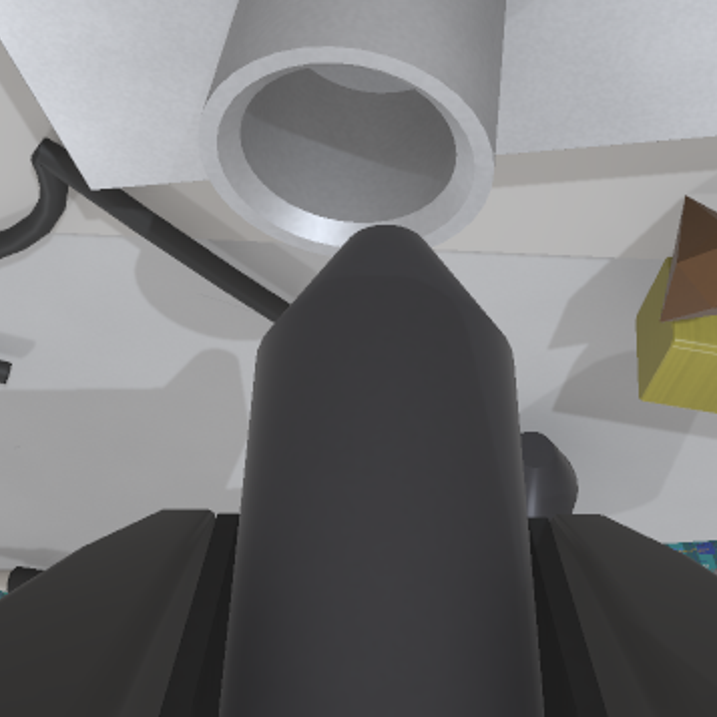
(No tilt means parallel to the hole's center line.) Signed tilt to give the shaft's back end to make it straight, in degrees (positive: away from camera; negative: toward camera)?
+2°
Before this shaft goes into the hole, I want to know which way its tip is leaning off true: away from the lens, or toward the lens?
Away from the lens
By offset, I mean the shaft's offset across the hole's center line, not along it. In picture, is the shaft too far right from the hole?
Yes
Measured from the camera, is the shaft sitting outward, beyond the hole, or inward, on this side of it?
Inward
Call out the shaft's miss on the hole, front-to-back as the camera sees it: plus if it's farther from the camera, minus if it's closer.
-3 mm
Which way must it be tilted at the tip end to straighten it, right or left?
right
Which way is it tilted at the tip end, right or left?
left
